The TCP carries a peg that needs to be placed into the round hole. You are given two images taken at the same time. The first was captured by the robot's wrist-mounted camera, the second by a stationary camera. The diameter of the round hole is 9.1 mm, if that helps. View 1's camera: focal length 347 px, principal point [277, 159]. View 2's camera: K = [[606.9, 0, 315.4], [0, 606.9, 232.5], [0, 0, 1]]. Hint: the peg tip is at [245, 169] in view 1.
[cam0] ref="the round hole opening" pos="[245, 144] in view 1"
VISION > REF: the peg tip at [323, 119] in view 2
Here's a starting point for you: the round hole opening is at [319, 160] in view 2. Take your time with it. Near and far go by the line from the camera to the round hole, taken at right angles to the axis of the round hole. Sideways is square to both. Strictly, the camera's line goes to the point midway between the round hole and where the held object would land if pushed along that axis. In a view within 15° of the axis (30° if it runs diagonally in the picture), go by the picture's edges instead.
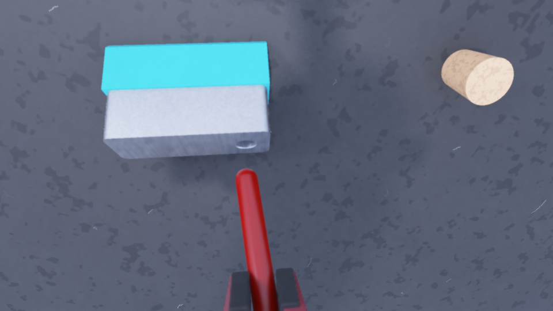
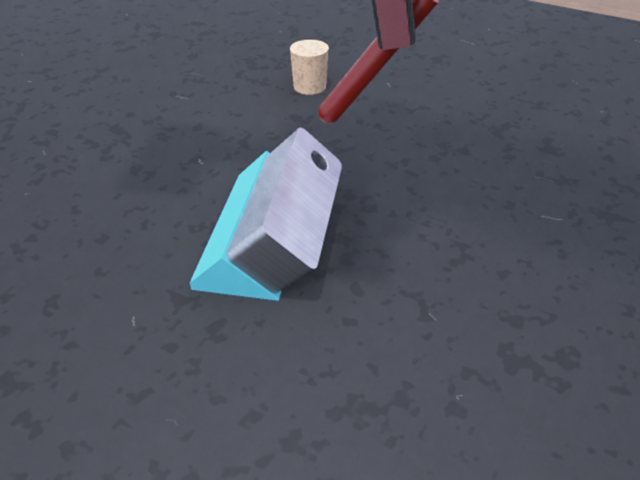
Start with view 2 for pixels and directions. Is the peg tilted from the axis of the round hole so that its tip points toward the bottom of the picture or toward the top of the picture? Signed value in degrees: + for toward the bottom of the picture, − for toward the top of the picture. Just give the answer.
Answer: 8
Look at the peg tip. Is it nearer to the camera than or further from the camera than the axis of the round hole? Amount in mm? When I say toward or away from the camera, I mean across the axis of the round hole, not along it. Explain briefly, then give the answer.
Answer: View 2: tip at [323, 119], round hole at [319, 160]
View 1: tip at [245, 169], round hole at [245, 144]
Let g be the gap along the axis, d the offset away from view 2's camera, and s the offset downward in view 2
s ≈ -11.6 mm
In view 2 it looks 10.9 mm out along the axis: 0.86 g + 0.51 d + 0.01 s = 10.9
In view 1 it looks -0.7 mm across the axis (right is positive): 0.96 d - 0.29 s = -0.7
Solving: g = 15.3 mm, d = -4.2 mm
=> Nearer, 4.2 mm
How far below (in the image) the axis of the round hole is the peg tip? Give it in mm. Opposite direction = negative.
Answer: -11.6
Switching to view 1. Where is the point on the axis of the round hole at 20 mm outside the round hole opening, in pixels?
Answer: [247, 188]
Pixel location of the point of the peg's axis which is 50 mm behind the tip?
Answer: [265, 304]
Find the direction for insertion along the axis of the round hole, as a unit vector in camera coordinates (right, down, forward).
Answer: [-0.07, -0.95, 0.31]
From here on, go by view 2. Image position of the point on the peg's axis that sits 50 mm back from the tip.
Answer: [408, 18]
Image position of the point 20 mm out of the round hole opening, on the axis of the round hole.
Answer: [353, 133]
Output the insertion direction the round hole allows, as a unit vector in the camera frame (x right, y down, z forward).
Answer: [-0.67, 0.47, 0.57]
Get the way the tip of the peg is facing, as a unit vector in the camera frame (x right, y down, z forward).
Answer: [-0.59, 0.61, 0.54]
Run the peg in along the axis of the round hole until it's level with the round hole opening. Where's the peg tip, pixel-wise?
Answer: [297, 141]
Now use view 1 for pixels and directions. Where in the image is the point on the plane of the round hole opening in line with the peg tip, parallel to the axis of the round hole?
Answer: [243, 133]
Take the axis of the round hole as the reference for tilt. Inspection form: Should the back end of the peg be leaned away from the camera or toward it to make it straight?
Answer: The back end should be leaned 7° away from the camera.
